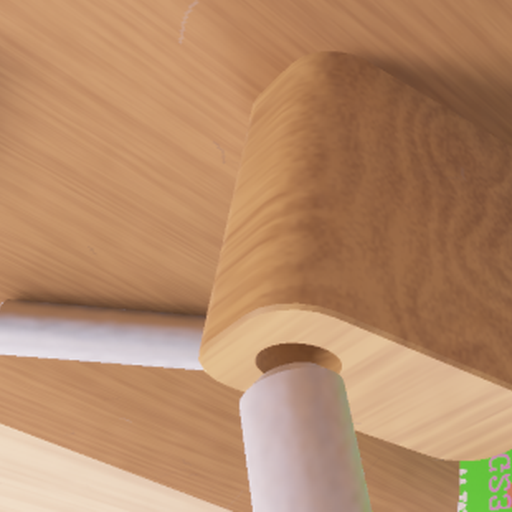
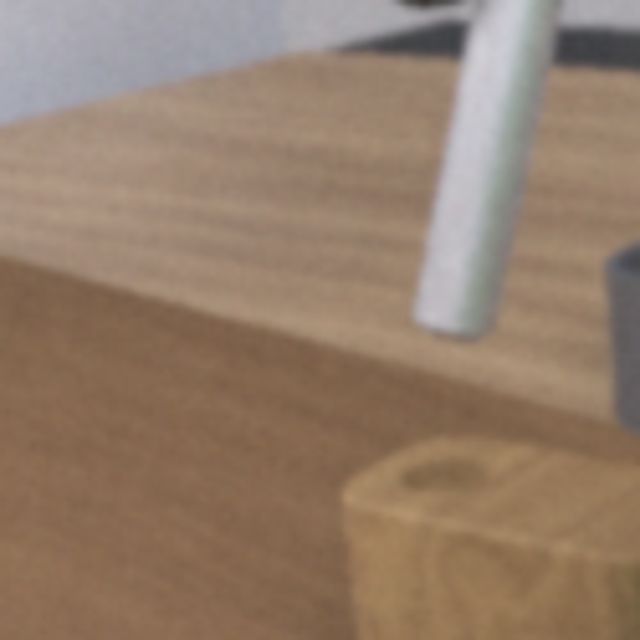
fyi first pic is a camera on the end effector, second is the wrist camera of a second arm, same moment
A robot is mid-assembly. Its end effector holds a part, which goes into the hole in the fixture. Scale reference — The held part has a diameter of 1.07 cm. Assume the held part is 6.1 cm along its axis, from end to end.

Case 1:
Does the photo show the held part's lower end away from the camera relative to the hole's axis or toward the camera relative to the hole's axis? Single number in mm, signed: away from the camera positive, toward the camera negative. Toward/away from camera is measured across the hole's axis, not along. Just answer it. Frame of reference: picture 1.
-20
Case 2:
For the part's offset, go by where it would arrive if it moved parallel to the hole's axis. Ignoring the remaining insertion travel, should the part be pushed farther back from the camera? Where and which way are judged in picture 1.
Yes.
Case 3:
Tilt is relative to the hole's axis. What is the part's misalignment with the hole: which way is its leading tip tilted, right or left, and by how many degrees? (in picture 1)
Left, 16 degrees
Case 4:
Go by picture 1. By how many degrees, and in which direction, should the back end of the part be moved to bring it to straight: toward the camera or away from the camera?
4°, away from the camera
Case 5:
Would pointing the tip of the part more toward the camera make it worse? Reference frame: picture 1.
No
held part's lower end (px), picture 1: (290, 382)
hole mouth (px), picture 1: (298, 364)
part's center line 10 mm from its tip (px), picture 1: (306, 473)
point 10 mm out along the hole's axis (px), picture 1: (288, 440)
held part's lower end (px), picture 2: (452, 333)
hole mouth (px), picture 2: (445, 475)
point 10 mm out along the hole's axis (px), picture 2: (438, 399)
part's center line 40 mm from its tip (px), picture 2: (513, 29)
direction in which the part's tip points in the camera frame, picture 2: [-0.18, 0.94, 0.30]
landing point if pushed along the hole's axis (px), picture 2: (460, 420)
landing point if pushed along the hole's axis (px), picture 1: (304, 281)
